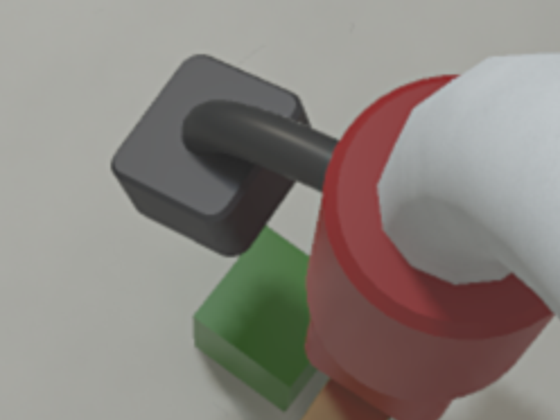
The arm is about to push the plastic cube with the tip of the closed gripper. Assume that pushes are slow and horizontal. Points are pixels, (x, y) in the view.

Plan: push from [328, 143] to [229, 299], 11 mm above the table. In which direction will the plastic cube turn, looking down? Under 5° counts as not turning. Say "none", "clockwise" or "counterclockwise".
counterclockwise
